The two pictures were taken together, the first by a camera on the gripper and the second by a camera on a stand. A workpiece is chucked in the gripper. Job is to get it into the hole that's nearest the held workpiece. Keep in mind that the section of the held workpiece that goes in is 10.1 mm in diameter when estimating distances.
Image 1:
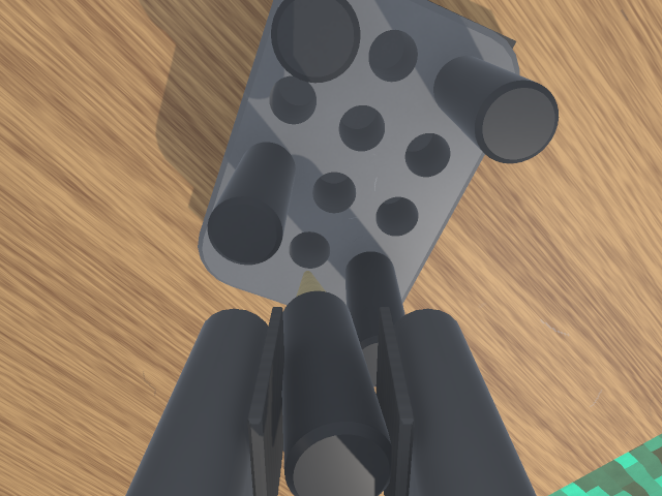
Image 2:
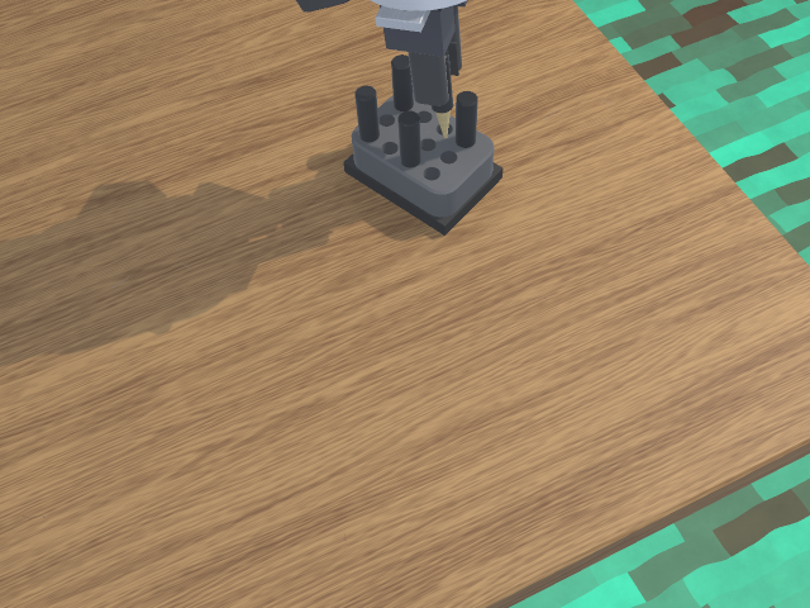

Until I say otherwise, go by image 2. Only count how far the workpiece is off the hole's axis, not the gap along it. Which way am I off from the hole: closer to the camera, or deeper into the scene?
Deeper into the scene.

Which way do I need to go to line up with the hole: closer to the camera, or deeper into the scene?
Closer to the camera.

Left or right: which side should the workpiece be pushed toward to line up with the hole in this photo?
right

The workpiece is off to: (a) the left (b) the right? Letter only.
a

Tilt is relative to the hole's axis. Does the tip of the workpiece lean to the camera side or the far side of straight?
It leans to the camera side, by 8°.

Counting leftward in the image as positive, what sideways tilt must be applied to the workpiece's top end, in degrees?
-5°

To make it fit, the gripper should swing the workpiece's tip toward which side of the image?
Left

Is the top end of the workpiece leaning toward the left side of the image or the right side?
Left side
